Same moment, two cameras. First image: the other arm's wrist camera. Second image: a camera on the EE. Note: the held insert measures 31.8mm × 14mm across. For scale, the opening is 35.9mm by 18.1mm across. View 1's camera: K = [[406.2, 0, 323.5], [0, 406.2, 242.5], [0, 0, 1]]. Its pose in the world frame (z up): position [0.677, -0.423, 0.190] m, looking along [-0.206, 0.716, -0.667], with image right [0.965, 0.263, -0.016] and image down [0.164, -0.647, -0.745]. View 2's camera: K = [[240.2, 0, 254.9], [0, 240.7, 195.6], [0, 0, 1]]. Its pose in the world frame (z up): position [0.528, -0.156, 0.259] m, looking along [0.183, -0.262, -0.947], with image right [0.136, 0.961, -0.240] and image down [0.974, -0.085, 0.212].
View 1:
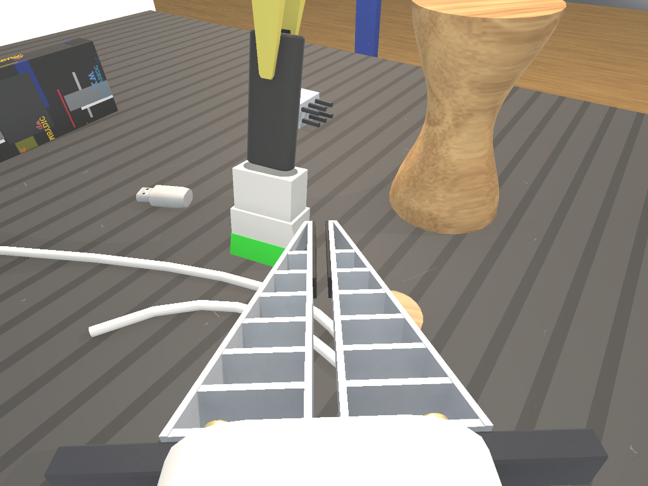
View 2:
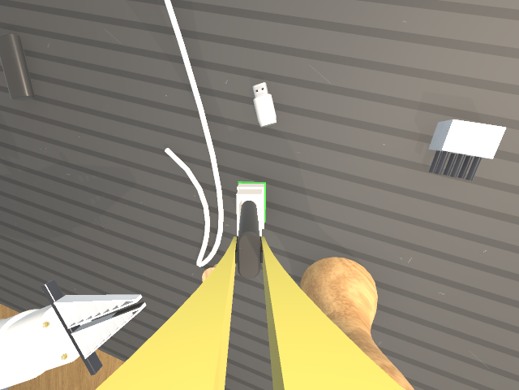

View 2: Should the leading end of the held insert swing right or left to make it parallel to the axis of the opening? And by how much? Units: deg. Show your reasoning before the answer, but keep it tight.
Leading end at [248, 217]
50 mm back along its center line: [248, 240]
If it were straight, that would be at [244, 238]
The difference has a component of 5.0 px right
At about 1.43 px/mm, that's 5.0 / 1.43 = 3.5 mm
Its back end leans asin(3.5 / 50) = 4° that way, so its leading end points left
Answer: 4° right
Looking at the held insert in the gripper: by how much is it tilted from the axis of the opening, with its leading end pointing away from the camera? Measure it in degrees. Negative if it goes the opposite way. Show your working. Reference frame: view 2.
Leading end at [248, 217]
50 mm back along its center line: [248, 240]
If it were straight, that would be at [244, 238]
The difference has a component of 0.8 px farther from the camera
At about 1.34 px/mm, that's 0.8 / 1.34 = 0.6 mm
Its back end leans asin(0.6 / 50) = 1° that way, so its leading end points closer to the camera
Answer: -1
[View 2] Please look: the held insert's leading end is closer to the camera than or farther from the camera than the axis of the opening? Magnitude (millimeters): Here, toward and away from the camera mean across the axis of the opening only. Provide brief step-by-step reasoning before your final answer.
View 2: leading end at [248, 217], opening at [249, 216]
View 1: leading end at [270, 164], opening at [270, 168]
Let g be the gap along the axis, d the offset away from view 2's camera, and s the offset to the right in view 2
s ≈ 0.1 mm
In view 2 it looks 0.7 mm out along the axis: 0.31 g + 0.95 d = 0.7
In view 1 it looks 2.2 mm out along the axis: 0.93 g - 0.24 d + 0.27 s = 2.2
Solving: g = 2.3 mm, d = 0.0 mm
Answer: 0.0 mm
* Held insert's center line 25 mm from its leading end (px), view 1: [272, 123]
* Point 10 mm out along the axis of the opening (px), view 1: [270, 152]
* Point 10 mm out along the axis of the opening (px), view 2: [248, 219]
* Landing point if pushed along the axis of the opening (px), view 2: [249, 216]
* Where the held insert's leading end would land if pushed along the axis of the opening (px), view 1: [270, 168]
